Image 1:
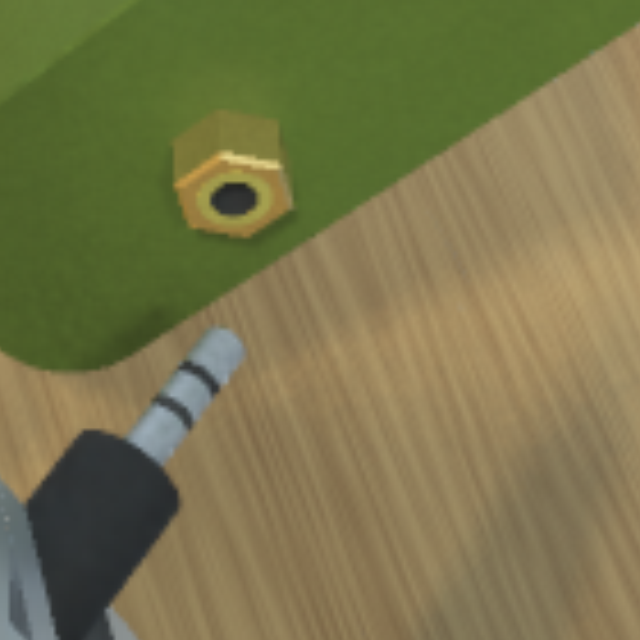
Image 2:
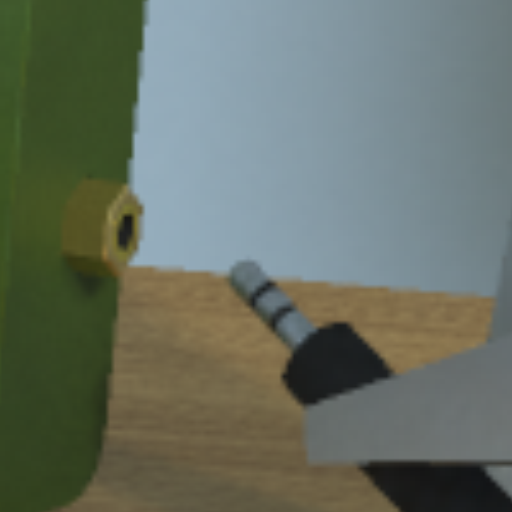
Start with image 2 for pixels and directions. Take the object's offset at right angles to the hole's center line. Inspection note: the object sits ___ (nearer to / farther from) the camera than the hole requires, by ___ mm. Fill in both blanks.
Farther from, 1.1 mm
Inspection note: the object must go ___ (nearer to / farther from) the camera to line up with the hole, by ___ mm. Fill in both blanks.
Nearer to, 1.1 mm
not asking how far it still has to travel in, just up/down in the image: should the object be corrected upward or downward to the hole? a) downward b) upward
b
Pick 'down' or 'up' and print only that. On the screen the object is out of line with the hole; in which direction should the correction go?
up
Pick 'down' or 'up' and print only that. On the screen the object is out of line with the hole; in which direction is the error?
down
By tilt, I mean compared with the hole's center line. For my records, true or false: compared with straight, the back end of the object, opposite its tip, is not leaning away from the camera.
True
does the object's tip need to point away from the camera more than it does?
no
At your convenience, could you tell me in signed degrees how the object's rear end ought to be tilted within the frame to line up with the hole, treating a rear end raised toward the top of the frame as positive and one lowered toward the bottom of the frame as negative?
+31°
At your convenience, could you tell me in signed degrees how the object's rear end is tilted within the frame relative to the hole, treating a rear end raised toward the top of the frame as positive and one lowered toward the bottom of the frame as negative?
-31°
